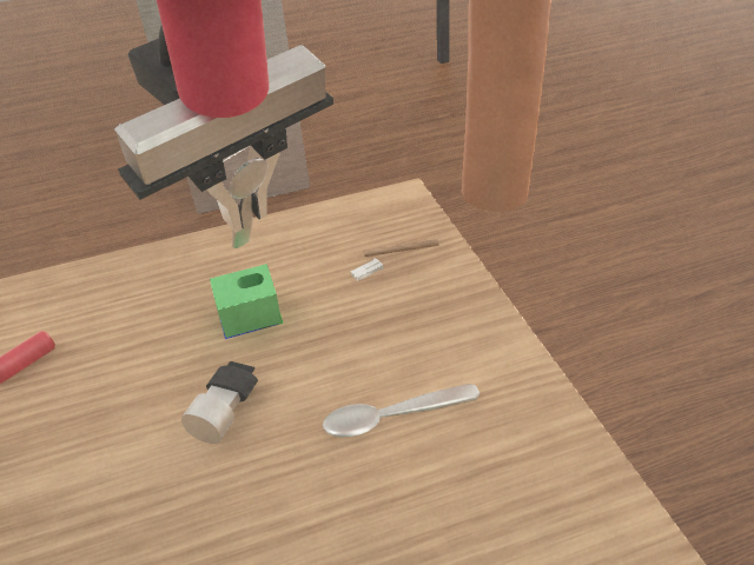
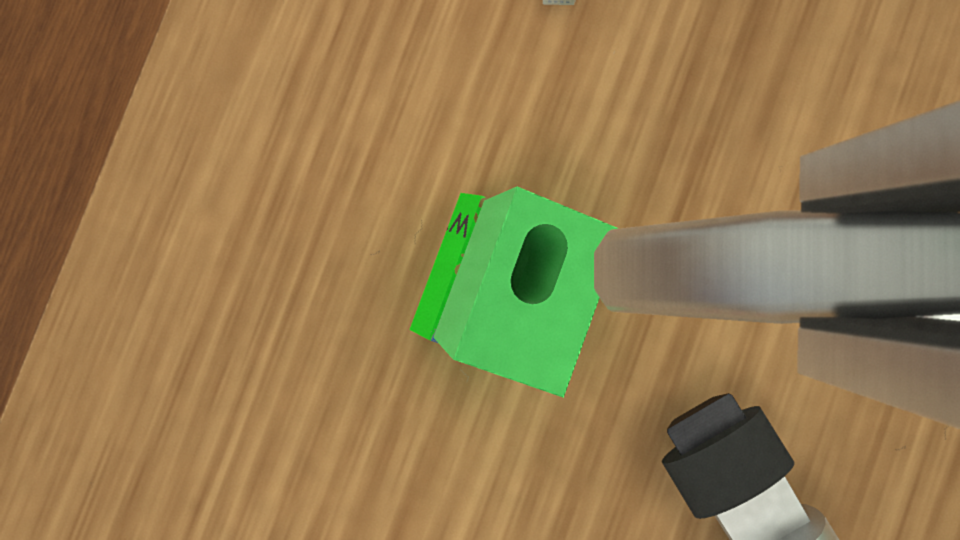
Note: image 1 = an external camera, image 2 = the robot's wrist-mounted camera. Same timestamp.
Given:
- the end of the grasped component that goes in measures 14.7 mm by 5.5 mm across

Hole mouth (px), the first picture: (250, 280)
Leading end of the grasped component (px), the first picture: (240, 244)
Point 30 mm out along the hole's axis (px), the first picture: (245, 258)
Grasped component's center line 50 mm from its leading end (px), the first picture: (244, 212)
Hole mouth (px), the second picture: (539, 264)
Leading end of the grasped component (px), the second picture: (601, 270)
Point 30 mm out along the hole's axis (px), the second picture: (580, 266)
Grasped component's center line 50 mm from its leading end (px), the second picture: (888, 264)
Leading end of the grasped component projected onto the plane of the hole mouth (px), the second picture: (532, 266)
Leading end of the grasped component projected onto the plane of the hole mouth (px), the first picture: (248, 279)

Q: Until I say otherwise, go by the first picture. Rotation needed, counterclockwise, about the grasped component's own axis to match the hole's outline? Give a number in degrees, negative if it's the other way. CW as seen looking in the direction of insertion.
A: -20

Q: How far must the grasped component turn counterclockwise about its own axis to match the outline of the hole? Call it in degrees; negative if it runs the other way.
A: -20

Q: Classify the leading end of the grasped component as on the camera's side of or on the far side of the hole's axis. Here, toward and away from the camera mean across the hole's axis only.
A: Far side

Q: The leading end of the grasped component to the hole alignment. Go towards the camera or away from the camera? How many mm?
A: Towards, 1.4 mm

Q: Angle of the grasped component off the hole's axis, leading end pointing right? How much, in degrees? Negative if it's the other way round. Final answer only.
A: -8

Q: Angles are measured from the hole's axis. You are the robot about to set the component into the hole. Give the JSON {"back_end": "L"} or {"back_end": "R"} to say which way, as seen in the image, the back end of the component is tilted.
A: {"back_end": "R"}

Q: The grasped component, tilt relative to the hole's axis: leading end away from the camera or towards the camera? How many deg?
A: Away, 14°

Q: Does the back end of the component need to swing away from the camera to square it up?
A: Yes

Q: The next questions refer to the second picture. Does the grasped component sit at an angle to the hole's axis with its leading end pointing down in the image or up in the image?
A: Down
